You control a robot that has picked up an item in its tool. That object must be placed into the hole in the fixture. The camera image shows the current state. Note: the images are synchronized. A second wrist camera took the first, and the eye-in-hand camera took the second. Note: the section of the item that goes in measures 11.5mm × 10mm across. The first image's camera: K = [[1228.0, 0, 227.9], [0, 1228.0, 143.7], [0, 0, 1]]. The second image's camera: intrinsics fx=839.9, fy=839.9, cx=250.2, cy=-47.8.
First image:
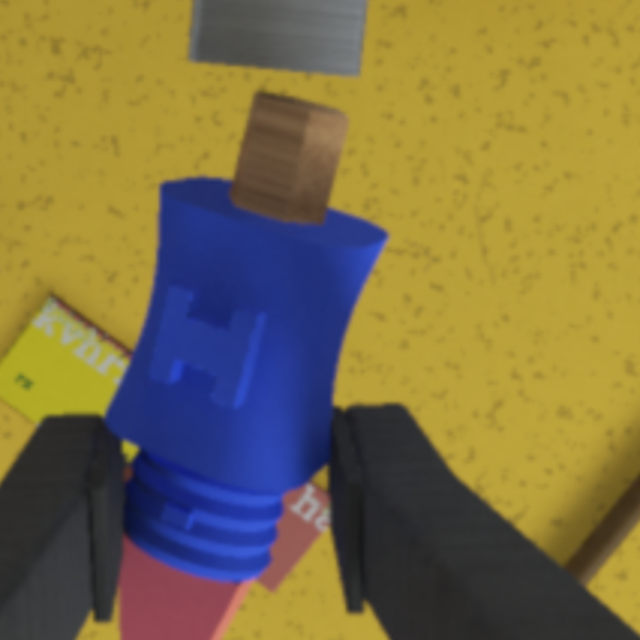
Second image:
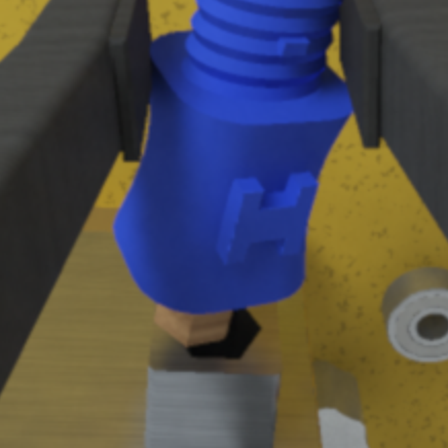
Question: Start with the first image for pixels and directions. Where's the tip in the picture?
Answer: (301, 103)
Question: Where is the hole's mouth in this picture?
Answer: (270, 63)
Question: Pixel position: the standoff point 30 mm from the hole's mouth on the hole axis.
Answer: (245, 325)
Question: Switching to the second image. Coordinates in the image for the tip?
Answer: (191, 316)
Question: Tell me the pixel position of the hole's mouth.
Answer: (216, 326)
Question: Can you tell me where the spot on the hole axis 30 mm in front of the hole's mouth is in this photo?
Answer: (230, 148)
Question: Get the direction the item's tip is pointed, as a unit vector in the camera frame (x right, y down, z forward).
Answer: [-0.22, 0.92, 0.32]
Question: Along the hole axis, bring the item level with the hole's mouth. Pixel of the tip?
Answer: (190, 337)
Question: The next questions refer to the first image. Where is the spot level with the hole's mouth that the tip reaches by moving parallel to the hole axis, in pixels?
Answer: (305, 68)
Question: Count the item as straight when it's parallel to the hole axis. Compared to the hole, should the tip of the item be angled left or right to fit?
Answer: Left.
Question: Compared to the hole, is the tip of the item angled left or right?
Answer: Right.
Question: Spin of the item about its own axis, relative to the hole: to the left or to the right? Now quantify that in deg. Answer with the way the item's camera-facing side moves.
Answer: 24° left
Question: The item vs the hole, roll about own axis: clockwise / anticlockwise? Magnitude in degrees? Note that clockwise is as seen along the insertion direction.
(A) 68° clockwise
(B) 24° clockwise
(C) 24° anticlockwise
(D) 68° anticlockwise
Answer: C
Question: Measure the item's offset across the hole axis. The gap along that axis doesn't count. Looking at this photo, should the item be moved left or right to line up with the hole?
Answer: It should be moved left.
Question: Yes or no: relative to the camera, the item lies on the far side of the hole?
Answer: No
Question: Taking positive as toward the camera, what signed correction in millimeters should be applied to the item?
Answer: -2.0 mm
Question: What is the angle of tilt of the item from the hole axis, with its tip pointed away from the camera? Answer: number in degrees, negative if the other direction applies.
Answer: 0
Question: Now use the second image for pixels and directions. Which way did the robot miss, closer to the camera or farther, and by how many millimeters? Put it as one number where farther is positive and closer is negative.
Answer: -2.4 mm
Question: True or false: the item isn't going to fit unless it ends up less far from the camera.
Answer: False
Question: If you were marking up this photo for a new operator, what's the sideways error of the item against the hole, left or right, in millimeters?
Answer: Left, 3.6 mm
